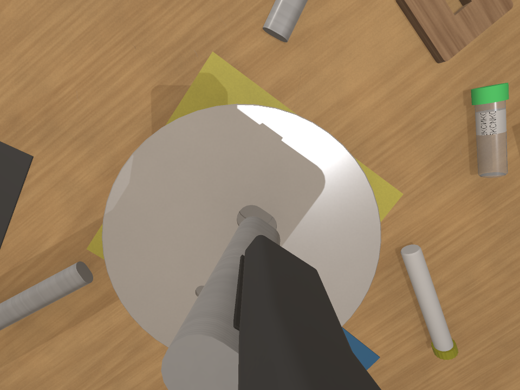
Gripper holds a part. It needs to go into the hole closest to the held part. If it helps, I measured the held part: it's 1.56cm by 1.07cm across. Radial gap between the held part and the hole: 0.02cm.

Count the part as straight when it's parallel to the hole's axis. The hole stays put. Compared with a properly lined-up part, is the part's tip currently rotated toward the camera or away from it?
The tip is rotated 5° away from the camera.
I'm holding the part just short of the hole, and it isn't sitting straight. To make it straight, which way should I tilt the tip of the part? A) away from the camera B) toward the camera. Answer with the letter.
B
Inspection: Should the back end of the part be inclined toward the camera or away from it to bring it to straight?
The back end should be inclined 5° away from the camera.
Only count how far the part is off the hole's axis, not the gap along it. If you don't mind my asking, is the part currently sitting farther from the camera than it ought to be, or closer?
farther
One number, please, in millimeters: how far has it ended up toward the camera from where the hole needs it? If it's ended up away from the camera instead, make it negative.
-1.8 mm
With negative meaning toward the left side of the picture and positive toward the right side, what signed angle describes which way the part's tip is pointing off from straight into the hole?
+6°
